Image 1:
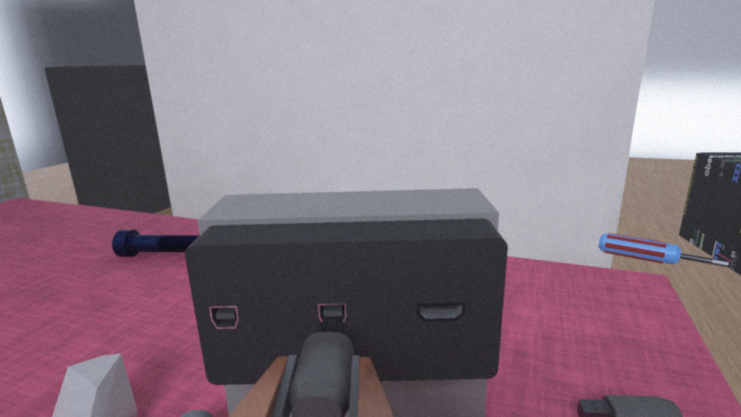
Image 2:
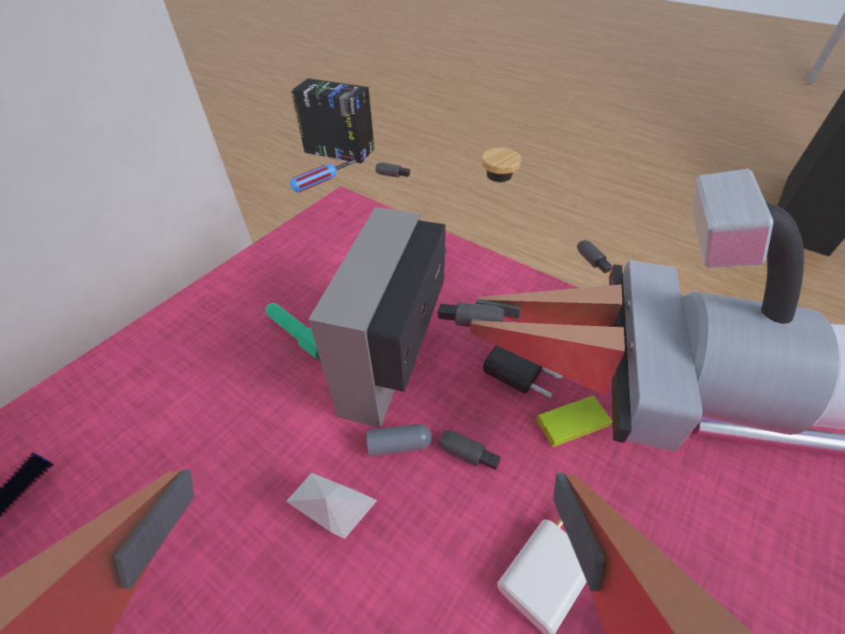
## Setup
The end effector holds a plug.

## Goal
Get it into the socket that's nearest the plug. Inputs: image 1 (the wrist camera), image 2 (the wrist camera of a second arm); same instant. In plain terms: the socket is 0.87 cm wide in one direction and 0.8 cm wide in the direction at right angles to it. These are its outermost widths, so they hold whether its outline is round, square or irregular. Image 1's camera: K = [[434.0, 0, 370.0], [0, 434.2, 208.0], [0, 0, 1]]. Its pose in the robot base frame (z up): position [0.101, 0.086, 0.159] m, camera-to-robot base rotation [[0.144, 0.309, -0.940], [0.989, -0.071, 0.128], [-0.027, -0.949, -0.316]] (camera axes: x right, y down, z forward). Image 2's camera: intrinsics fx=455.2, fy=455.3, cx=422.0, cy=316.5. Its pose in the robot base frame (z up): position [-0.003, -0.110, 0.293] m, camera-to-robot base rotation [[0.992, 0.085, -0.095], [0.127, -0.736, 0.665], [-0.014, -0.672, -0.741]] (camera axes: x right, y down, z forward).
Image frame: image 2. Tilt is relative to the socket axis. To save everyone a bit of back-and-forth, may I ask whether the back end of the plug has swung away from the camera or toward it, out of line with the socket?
Toward
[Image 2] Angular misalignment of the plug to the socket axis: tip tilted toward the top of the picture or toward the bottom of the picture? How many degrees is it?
4.8° down
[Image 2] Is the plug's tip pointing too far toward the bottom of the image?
Yes
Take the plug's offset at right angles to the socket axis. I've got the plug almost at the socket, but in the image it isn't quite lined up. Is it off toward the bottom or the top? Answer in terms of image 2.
top
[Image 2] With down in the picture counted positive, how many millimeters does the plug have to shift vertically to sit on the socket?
0.6 mm
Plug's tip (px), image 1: [332, 332]
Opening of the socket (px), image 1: [332, 314]
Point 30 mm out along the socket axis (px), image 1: [323, 373]
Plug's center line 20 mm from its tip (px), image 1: [325, 365]
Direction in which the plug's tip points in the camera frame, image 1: [0.00, -0.19, 0.98]
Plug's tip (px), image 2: [439, 311]
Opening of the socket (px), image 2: [423, 309]
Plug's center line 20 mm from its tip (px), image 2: [469, 315]
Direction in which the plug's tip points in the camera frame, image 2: [-0.95, -0.10, 0.28]
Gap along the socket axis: 10.3 mm
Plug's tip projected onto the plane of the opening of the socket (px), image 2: [423, 308]
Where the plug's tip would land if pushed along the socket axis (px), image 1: [334, 314]
